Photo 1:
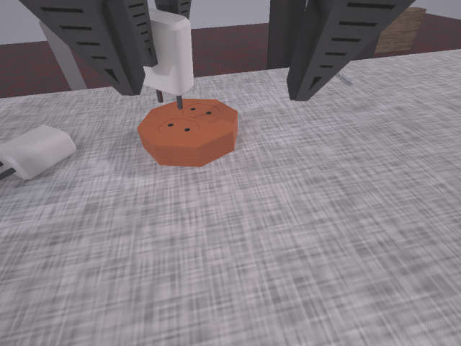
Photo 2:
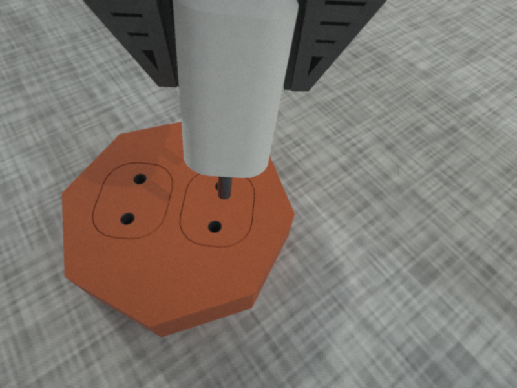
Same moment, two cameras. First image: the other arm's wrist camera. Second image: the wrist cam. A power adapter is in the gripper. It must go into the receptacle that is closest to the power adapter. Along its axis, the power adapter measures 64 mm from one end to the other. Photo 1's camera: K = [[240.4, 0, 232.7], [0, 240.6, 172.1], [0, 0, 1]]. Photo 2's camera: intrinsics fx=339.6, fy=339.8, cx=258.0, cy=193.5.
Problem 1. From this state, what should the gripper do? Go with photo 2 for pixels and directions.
Tilt the power adapter's top 5° left and 8° closer to the camera, pivoting on its lower end. Twist it 5° clockwise, as seen from its top. Shift the power adapter 4 mm left and 1 mm farther from the camera. Then guide it straight in.
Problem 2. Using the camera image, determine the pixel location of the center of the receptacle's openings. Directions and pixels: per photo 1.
(178, 127)
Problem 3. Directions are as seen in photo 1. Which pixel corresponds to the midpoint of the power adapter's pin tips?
(170, 105)
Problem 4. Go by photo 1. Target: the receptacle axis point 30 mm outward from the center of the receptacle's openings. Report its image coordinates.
(171, 95)
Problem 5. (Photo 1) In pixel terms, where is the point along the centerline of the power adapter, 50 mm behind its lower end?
(161, 39)
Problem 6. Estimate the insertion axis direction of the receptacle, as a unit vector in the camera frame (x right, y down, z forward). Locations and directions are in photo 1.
[0.03, 0.75, 0.66]
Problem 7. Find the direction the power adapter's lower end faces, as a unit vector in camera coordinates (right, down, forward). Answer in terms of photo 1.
[-0.07, 0.66, 0.75]
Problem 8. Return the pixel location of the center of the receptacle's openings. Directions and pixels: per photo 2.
(218, 205)
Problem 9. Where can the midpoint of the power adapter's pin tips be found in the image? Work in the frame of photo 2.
(225, 174)
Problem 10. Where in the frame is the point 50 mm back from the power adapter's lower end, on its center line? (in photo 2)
(234, 31)
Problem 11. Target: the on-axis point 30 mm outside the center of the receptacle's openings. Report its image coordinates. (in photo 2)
(213, 160)
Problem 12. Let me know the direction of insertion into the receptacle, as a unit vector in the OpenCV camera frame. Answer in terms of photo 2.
[-0.05, 0.53, 0.85]
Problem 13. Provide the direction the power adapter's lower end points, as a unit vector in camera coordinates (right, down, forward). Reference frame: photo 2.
[-0.12, 0.64, 0.76]
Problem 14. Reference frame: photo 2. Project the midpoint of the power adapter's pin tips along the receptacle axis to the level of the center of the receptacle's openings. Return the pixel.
(227, 207)
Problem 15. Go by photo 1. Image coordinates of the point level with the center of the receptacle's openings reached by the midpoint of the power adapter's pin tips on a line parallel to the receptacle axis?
(175, 129)
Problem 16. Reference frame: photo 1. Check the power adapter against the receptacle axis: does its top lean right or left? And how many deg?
Right, 4°
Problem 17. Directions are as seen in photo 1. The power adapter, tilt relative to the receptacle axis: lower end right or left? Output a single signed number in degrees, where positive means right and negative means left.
-4
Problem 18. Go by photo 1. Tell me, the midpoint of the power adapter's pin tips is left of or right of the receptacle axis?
Left
